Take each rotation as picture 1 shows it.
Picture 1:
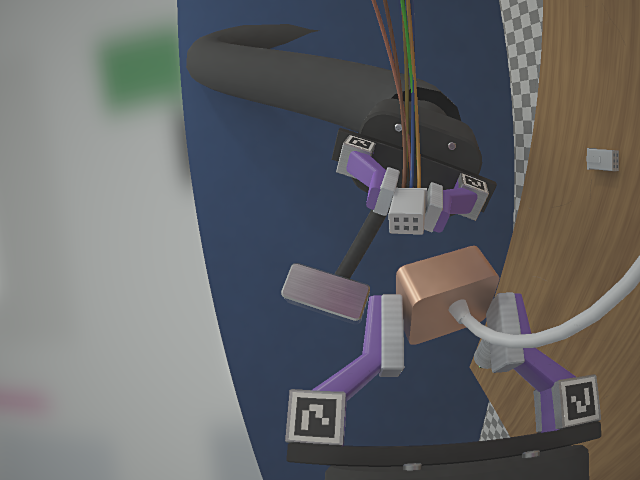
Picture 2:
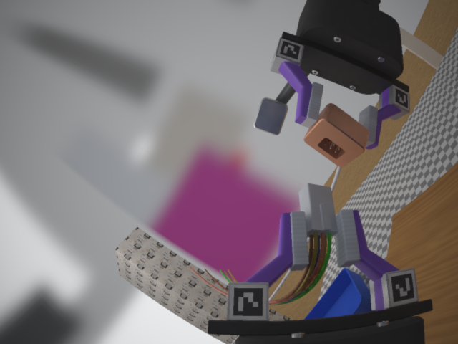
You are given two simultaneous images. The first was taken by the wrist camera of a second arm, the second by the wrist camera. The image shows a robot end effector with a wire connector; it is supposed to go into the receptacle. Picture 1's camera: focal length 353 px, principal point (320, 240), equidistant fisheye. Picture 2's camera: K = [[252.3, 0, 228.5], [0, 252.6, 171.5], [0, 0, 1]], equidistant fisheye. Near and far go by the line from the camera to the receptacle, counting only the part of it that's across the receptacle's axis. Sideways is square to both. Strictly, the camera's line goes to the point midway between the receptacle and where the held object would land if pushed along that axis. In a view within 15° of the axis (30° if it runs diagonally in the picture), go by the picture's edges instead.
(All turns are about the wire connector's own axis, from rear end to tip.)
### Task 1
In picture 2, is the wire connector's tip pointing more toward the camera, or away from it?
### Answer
away
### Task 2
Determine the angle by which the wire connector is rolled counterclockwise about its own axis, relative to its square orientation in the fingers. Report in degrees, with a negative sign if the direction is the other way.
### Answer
20
